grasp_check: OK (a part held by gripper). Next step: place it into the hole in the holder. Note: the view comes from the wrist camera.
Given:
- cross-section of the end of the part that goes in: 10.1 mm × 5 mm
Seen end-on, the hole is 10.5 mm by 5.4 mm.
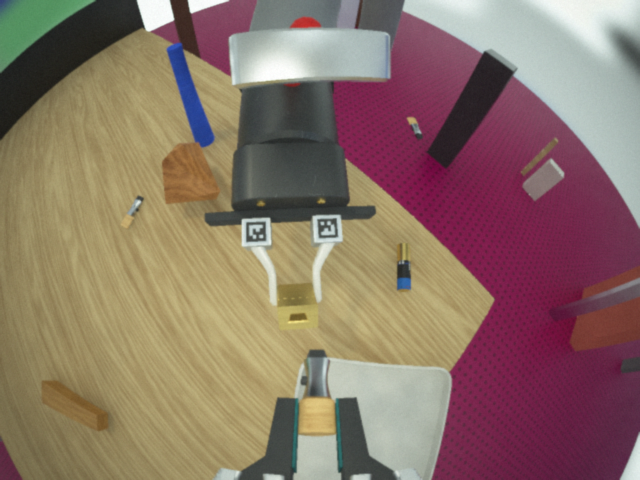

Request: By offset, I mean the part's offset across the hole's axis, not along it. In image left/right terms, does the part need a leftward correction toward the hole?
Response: Yes

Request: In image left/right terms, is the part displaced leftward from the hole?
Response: No

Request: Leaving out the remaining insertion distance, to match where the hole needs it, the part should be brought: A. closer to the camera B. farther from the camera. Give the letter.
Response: A

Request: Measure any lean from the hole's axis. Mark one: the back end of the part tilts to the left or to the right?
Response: left

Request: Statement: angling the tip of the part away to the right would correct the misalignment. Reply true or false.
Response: false

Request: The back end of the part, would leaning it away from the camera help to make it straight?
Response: No

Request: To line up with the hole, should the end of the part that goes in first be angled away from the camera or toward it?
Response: away

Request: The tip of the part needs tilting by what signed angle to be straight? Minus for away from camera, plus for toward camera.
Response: -4°
